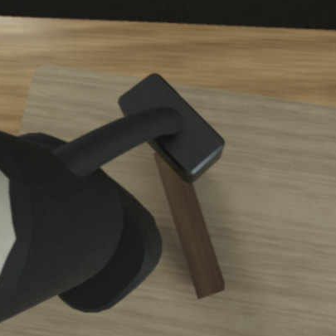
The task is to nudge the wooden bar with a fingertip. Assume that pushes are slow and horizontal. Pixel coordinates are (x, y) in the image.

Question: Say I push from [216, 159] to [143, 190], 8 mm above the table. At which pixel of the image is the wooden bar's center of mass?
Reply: [189, 219]

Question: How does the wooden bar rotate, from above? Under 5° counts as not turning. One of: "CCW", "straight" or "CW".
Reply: CCW
